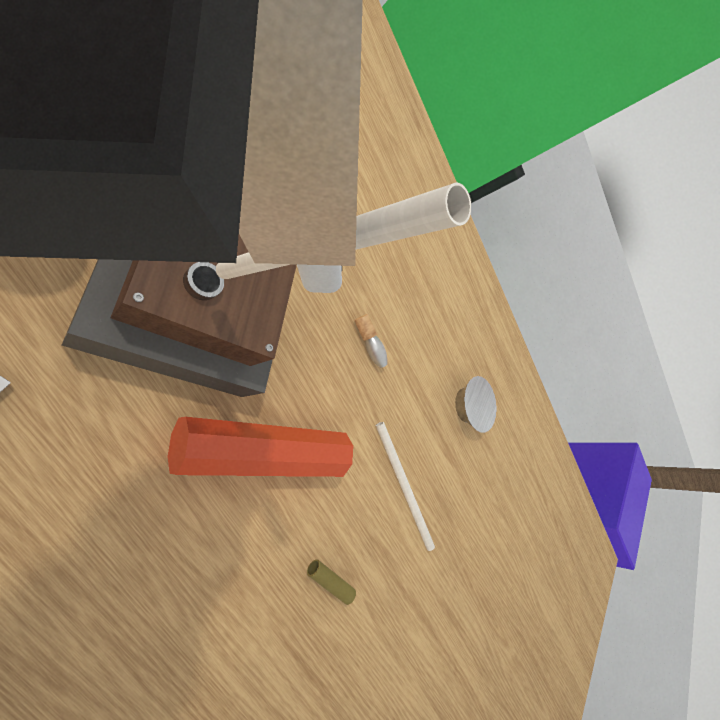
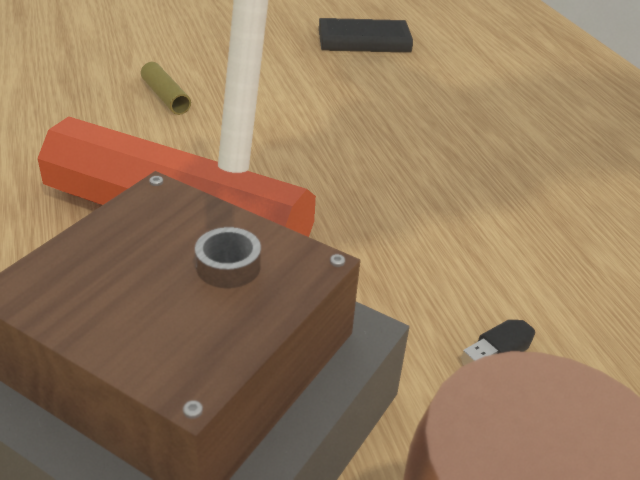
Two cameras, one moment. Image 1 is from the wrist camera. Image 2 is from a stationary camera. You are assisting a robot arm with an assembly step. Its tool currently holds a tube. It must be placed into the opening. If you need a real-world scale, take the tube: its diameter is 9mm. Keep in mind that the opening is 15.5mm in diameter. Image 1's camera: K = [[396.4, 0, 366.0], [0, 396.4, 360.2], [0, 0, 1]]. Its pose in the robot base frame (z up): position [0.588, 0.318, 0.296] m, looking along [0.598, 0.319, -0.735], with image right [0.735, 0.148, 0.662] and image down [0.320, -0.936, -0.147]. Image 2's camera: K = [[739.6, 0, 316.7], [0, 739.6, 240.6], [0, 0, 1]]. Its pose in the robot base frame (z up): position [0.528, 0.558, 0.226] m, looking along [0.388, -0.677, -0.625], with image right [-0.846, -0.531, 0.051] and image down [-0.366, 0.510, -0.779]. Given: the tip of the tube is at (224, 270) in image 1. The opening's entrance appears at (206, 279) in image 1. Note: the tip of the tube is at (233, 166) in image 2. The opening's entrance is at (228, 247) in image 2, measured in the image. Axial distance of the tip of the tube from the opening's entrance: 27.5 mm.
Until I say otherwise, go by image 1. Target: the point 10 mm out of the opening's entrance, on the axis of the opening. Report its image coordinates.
(213, 273)

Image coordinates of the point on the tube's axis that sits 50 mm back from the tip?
(267, 258)

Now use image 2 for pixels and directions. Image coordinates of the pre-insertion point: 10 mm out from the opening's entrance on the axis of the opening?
(227, 221)

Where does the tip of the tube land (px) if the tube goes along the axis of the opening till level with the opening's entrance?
(235, 240)

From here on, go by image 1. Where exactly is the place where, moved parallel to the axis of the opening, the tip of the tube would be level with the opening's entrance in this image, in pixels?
(205, 285)

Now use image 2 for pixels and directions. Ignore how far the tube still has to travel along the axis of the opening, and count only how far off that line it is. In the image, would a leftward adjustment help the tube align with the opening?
Yes

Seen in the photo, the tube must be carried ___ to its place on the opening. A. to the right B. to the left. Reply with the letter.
B

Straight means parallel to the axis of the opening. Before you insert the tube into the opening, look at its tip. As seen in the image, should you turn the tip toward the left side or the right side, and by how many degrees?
The right side, 7 degrees

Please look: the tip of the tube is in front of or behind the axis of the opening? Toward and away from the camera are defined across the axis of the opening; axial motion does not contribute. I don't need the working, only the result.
Behind

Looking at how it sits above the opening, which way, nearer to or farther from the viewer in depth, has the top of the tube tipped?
Away from the viewer

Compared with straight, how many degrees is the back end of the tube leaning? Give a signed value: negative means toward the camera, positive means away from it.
+11°

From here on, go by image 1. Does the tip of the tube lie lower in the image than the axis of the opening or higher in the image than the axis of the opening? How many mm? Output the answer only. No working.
Lower, 4.0 mm

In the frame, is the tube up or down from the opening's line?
It's down from the line in the frame.
